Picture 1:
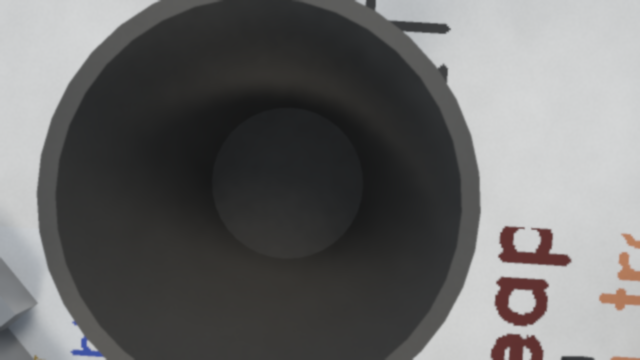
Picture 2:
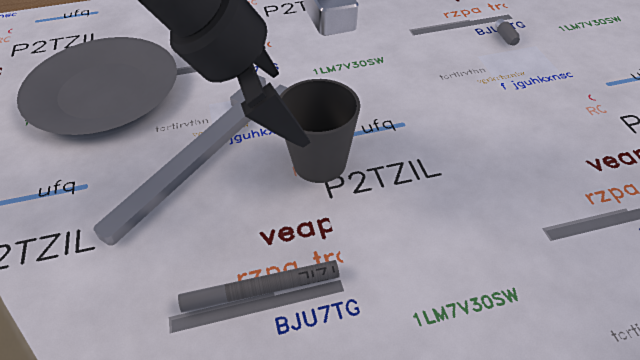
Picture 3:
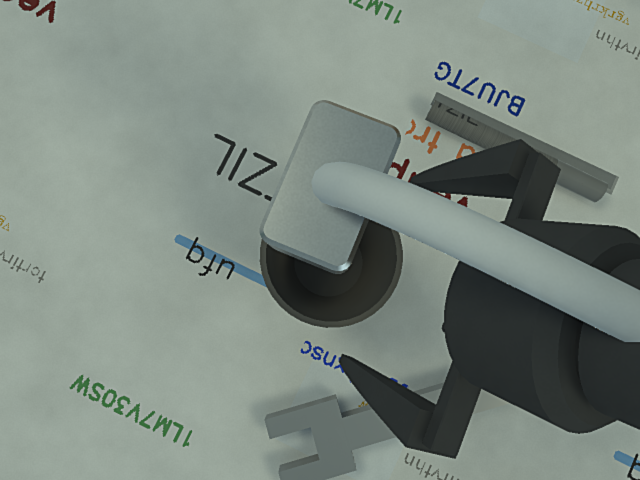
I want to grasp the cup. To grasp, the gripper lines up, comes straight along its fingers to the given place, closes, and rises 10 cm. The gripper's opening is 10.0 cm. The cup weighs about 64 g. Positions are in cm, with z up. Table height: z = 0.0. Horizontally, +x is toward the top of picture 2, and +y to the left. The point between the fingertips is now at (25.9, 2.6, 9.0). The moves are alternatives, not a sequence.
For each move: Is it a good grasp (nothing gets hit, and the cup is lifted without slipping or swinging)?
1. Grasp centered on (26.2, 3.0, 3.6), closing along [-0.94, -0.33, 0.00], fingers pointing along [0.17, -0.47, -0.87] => No.
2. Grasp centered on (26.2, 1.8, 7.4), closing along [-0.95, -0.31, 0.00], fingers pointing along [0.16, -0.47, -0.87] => Yes.
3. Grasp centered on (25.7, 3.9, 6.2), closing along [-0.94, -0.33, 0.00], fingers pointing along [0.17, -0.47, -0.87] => No.
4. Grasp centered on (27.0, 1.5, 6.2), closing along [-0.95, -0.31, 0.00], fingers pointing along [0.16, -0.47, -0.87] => Yes.
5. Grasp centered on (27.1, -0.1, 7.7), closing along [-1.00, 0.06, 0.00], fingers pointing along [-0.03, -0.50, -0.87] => Yes.
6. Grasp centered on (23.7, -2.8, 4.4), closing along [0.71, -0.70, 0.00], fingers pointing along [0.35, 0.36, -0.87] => No.
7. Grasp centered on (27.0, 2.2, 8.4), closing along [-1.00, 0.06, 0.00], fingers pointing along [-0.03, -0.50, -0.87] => No.
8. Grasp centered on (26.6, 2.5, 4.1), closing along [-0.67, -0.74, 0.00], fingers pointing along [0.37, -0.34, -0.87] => No.
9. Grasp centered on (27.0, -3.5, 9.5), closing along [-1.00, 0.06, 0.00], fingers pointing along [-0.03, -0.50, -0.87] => No.
